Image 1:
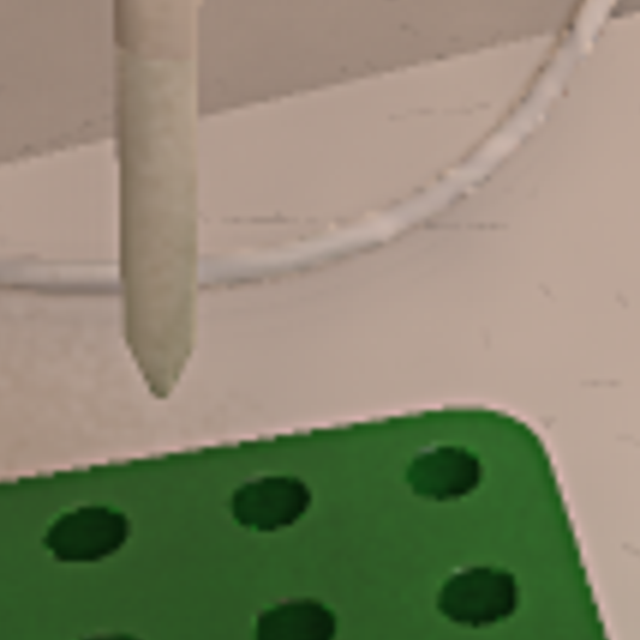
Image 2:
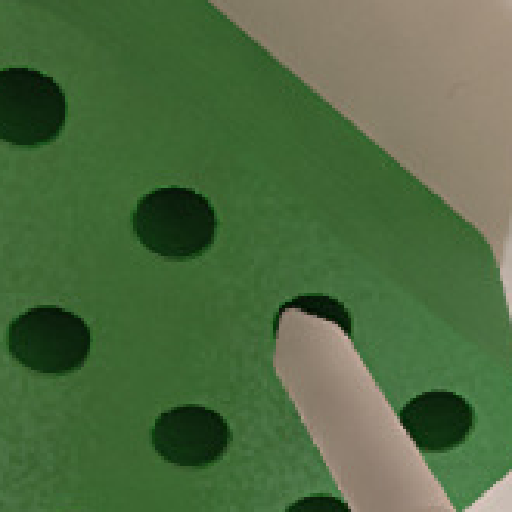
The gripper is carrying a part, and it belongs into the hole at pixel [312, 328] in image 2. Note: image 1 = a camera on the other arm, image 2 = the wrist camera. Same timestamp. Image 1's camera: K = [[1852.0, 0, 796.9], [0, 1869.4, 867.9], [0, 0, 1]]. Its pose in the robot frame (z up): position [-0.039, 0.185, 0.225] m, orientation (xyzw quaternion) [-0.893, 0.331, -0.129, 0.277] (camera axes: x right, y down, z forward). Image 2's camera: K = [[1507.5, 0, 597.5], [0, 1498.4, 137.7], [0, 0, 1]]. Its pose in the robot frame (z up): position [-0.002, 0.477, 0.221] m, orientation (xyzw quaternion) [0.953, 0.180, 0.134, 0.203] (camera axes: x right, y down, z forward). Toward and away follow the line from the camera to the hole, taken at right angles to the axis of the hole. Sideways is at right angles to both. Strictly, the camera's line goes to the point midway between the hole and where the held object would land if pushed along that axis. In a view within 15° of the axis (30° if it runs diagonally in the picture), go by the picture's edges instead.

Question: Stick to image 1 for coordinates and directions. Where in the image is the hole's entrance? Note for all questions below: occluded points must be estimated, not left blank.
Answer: (268, 501)
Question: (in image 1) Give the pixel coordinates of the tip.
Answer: (160, 393)
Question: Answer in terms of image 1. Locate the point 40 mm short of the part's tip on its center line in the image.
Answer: (157, 82)
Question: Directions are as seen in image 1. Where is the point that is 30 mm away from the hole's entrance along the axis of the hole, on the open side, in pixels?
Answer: (223, 320)
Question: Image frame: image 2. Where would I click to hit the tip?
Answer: (289, 316)
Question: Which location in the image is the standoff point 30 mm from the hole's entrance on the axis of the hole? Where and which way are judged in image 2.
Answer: (316, 465)
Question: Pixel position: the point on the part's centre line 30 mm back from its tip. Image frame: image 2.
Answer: (373, 460)
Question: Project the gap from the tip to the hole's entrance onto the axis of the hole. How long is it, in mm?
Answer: 15.3 mm
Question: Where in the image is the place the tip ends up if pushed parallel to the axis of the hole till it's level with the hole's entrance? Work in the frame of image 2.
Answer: (289, 255)
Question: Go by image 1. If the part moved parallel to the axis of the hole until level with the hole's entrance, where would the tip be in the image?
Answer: (186, 481)
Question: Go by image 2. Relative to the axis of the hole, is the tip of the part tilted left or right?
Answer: left
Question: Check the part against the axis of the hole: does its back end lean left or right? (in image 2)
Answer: right
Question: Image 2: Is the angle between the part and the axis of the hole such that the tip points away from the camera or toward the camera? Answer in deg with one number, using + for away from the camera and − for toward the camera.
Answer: -1.4
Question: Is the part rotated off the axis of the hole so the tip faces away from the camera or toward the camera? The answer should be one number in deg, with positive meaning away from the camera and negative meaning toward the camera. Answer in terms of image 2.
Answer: -1.4
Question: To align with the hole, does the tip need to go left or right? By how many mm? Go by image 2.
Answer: right, 2.8 mm
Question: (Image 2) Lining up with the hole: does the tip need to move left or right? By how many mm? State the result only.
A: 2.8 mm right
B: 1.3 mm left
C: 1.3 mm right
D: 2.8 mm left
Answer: A
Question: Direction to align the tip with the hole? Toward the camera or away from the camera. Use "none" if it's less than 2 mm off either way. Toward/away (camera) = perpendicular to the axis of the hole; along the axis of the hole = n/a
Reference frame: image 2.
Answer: away
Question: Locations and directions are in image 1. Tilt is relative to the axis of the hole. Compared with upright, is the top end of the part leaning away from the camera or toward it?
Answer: away
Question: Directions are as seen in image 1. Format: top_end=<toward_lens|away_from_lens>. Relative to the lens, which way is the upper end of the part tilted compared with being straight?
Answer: top_end=away_from_lens
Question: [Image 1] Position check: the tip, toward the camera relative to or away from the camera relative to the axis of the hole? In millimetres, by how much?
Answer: away, 7.0 mm
